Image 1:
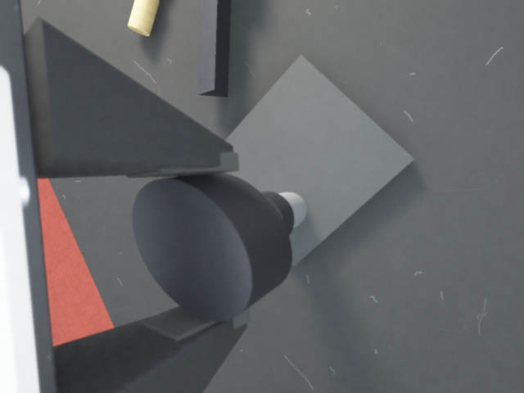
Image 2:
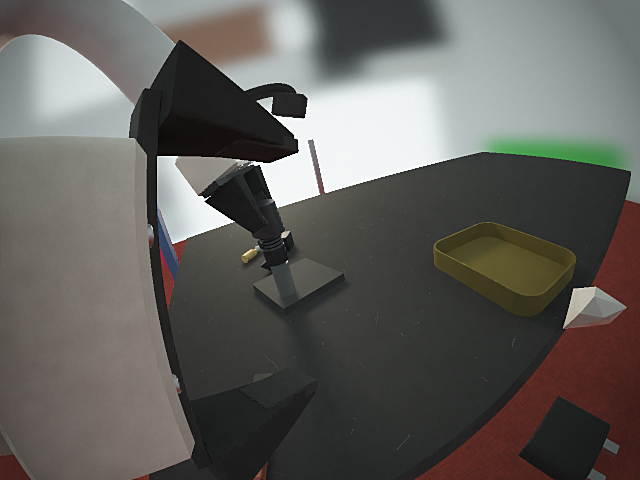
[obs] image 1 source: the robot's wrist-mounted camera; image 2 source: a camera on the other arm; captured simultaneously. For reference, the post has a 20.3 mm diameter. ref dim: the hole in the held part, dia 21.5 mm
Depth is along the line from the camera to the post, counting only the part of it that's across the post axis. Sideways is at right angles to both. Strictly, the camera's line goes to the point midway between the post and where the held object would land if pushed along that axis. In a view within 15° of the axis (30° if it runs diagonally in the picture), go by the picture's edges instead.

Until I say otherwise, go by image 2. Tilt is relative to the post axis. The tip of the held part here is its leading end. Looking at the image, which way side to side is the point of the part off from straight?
Right

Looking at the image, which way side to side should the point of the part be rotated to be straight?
Left
